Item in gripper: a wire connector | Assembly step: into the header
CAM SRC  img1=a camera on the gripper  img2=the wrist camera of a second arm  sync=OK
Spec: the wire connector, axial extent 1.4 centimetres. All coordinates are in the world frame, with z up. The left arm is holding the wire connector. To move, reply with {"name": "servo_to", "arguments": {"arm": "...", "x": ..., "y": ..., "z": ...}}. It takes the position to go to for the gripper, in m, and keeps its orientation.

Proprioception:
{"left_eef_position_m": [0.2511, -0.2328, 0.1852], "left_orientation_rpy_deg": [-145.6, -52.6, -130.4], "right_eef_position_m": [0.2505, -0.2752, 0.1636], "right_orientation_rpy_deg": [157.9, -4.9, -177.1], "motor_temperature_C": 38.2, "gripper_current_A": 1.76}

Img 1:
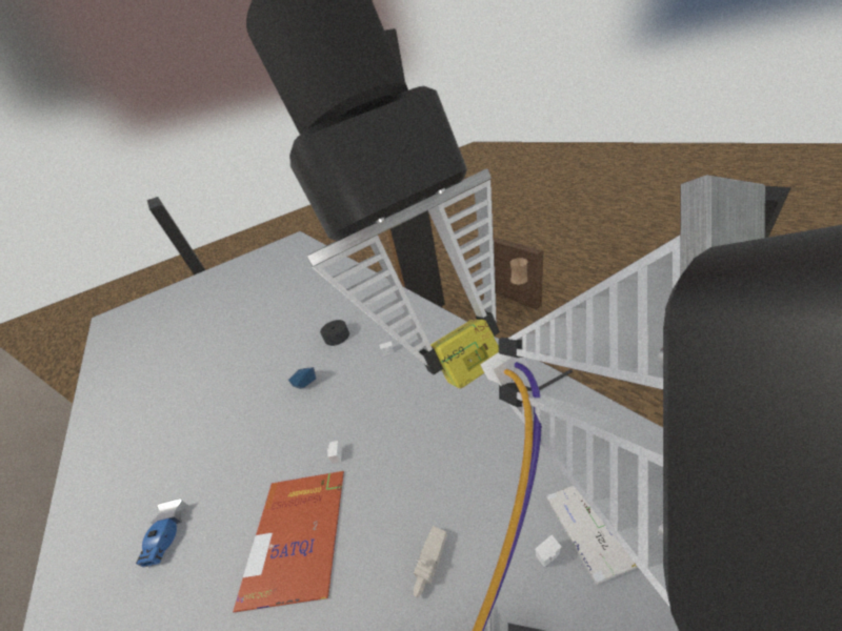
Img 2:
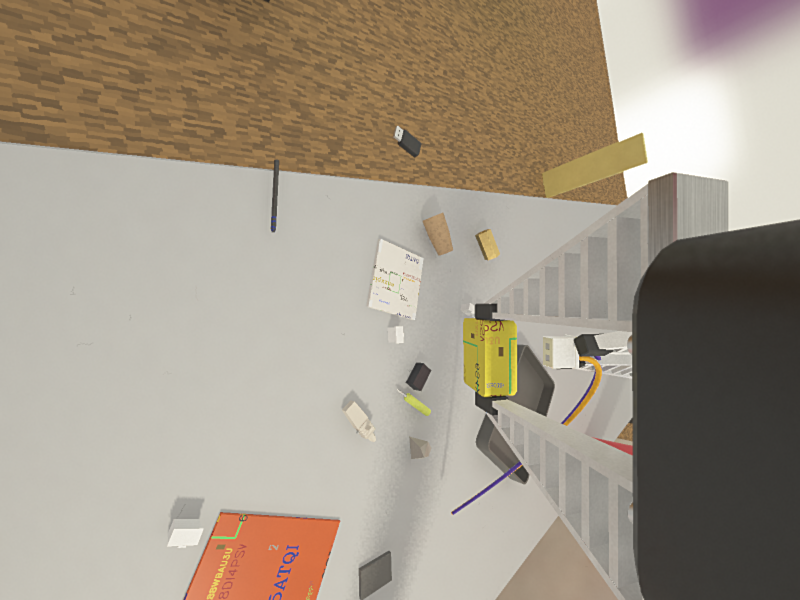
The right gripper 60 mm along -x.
{"name": "servo_to", "arguments": {"arm": "right", "x": 0.1905, "y": -0.2752, "z": 0.1636}}
